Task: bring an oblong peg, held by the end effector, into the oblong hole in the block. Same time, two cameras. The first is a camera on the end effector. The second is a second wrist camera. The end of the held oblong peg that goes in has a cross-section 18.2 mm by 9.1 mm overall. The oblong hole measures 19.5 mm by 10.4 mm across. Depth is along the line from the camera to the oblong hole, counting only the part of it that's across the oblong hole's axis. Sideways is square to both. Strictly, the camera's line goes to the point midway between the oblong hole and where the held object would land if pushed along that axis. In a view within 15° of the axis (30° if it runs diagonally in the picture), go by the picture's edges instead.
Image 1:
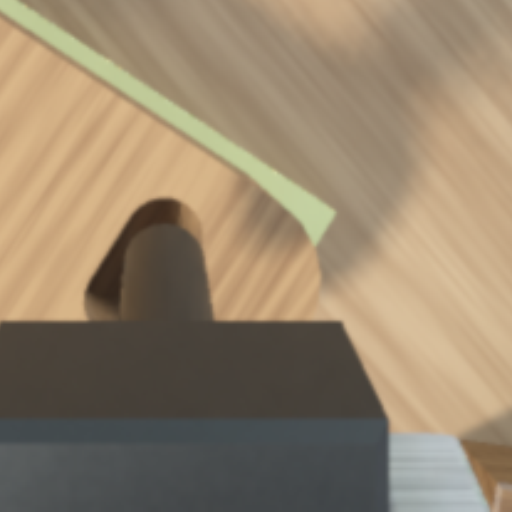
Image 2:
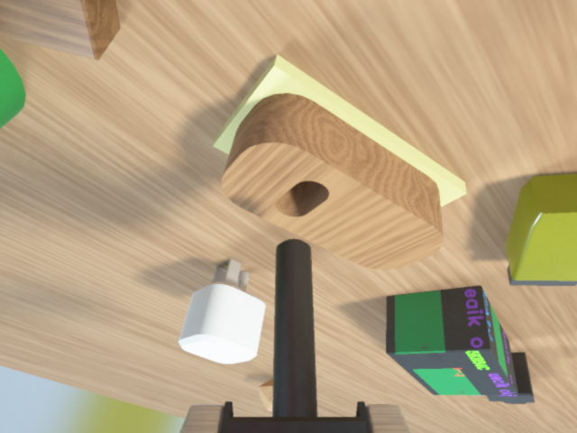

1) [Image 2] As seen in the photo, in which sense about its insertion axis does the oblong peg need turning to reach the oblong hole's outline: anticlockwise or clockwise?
clockwise

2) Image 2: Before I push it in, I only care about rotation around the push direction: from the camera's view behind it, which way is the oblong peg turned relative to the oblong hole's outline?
Counterclockwise

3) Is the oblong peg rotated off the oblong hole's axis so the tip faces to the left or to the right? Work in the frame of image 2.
left

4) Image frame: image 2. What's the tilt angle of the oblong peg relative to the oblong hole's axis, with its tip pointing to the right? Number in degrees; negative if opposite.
-8

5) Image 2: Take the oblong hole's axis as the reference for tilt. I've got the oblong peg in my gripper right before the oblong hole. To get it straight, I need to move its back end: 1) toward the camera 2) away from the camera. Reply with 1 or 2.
2

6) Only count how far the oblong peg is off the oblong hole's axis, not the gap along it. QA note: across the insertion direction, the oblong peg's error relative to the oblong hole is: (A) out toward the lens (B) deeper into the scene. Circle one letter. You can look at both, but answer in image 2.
B

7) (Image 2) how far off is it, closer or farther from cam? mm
farther, 1 mm
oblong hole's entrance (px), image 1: (143, 269)
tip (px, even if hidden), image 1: (164, 302)
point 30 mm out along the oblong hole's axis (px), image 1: (182, 352)
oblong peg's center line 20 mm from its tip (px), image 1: (167, 373)
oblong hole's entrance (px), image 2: (301, 200)
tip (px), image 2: (293, 255)
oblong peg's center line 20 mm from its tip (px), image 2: (293, 327)
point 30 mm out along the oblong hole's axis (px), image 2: (286, 295)
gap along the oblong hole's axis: 18 mm
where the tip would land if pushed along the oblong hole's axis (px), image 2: (301, 202)
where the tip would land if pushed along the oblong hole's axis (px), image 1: (144, 259)

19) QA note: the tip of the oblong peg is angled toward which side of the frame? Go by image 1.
Right

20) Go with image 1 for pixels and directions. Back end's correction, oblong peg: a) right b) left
a
